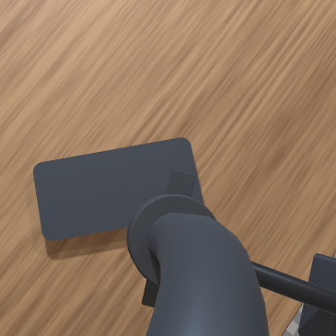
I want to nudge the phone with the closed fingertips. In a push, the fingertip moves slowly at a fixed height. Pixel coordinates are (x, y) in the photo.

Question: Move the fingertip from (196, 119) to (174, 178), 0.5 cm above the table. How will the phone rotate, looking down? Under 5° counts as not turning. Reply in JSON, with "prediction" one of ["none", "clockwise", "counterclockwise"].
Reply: {"prediction": "clockwise"}
